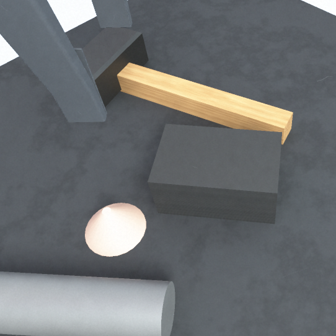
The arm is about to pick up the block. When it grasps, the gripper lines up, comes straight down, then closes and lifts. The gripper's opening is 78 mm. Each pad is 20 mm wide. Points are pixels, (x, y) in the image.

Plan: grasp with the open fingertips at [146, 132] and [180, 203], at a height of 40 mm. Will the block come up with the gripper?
No.
